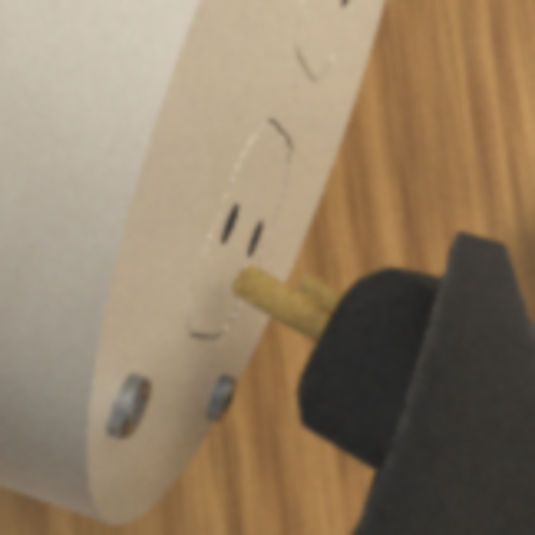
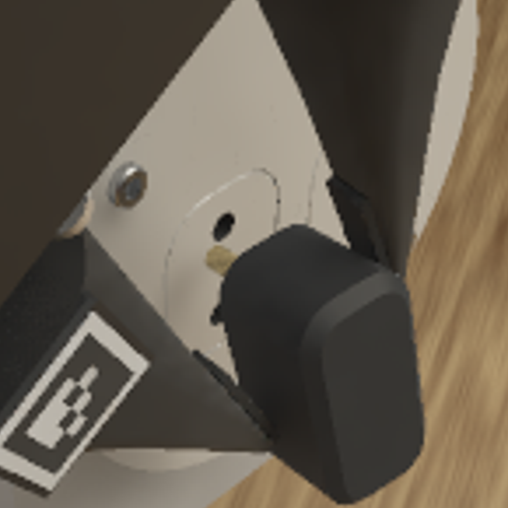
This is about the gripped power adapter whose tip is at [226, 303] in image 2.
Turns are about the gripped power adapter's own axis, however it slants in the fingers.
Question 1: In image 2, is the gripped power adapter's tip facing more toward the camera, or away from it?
away
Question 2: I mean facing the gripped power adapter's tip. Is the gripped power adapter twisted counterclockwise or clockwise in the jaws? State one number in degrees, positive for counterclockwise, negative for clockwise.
26
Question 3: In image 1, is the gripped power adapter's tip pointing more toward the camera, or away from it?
away
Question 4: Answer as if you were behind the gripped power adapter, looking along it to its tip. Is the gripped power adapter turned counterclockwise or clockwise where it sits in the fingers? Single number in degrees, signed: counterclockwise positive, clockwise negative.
-26
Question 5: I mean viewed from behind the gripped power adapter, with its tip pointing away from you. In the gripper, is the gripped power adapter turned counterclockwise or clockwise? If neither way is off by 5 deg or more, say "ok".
clockwise
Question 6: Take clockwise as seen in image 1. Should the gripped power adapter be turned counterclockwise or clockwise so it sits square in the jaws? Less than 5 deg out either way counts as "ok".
counterclockwise
